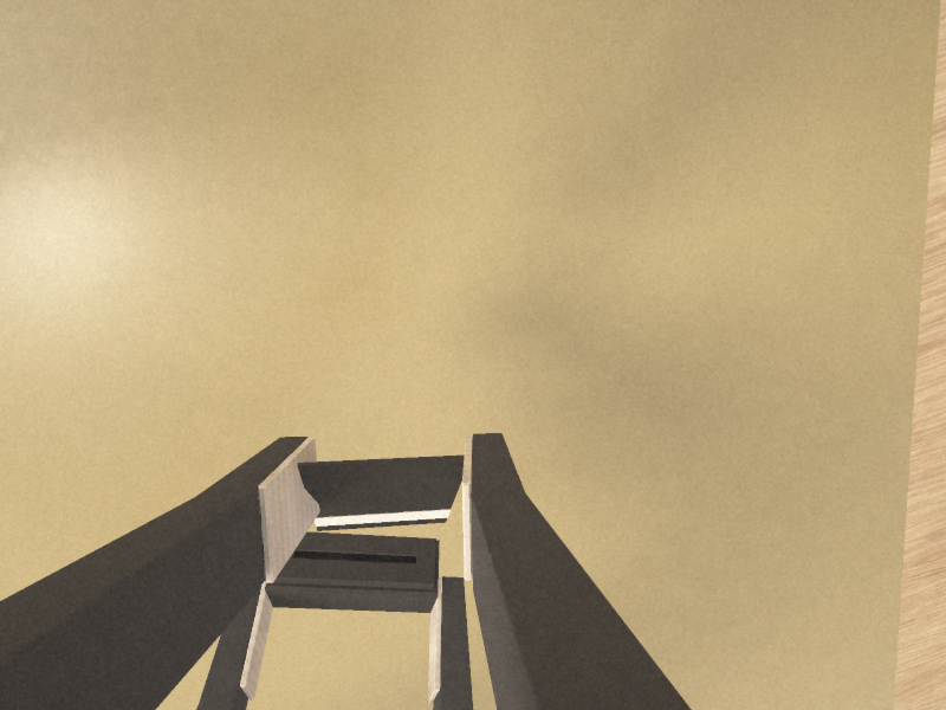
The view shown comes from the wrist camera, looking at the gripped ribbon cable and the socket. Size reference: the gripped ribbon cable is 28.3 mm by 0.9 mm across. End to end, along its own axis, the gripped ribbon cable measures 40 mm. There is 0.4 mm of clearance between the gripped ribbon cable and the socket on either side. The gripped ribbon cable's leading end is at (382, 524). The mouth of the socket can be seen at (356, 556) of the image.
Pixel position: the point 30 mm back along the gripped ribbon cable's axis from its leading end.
(385, 480)
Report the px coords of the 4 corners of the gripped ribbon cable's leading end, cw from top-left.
(319, 527), (444, 518), (444, 522), (319, 531)
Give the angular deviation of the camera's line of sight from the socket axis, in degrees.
17 deg
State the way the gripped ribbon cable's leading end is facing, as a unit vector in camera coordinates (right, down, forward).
[-0.14, 0.52, 0.84]
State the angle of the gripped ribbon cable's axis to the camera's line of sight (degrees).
15 deg
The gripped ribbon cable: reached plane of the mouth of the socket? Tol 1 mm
no
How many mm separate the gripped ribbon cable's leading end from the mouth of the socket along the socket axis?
15 mm
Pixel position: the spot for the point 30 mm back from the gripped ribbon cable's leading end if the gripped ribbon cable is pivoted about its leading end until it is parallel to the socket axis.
(388, 466)
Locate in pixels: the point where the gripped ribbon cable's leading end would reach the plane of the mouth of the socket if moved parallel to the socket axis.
(380, 546)
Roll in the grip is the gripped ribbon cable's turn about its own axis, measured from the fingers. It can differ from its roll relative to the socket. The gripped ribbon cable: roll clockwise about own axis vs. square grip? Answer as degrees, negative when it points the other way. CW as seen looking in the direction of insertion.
-6
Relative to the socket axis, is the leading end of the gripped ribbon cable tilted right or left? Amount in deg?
right, 1 deg
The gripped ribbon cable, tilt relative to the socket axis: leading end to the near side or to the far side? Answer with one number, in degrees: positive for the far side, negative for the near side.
5
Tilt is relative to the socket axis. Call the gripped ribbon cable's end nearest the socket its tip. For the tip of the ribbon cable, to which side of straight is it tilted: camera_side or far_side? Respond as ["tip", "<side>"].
["tip", "far_side"]
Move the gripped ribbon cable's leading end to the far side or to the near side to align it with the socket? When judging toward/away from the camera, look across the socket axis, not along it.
near side
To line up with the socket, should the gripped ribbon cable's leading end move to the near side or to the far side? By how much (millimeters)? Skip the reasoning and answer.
near side, 2 mm
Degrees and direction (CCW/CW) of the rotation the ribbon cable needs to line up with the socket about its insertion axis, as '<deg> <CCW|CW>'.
7 CW
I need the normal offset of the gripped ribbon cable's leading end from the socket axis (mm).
6 mm
